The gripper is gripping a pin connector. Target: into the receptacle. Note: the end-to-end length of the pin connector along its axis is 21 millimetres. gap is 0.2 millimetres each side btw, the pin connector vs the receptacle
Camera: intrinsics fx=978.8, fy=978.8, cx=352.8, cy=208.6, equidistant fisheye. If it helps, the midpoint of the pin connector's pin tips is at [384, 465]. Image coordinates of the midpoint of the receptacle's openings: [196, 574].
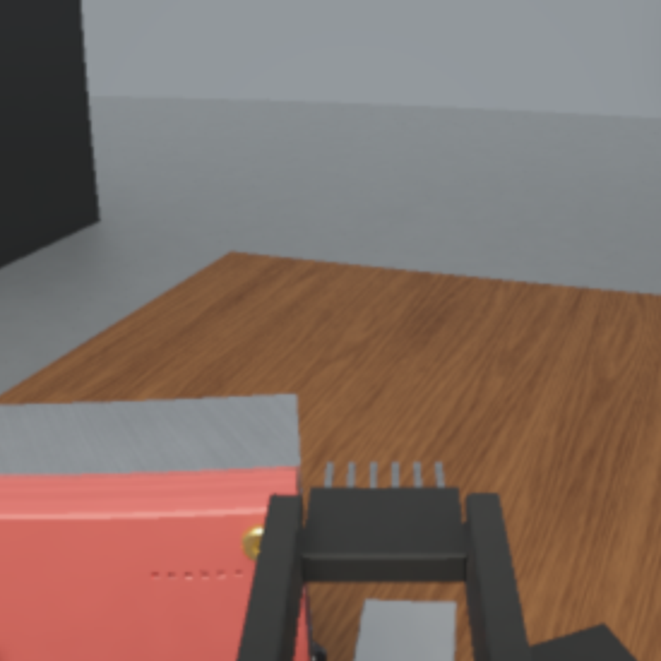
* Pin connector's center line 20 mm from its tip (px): [384, 563]
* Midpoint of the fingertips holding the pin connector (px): [384, 532]
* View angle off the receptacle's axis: 37°
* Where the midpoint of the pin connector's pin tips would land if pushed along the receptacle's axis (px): [367, 385]

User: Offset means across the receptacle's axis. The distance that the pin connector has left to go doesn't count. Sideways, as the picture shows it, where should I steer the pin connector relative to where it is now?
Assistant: Further left

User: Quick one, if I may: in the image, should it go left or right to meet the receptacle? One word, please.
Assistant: left

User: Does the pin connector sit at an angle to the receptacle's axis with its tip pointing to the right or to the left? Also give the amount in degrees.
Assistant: Right, 6°

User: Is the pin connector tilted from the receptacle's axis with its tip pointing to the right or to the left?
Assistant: Right

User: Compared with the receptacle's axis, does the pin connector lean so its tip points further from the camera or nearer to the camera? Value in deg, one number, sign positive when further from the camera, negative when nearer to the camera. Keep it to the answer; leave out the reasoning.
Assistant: 1

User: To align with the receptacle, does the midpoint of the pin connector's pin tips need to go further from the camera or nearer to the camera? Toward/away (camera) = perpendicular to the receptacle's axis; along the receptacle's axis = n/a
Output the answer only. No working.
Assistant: Further
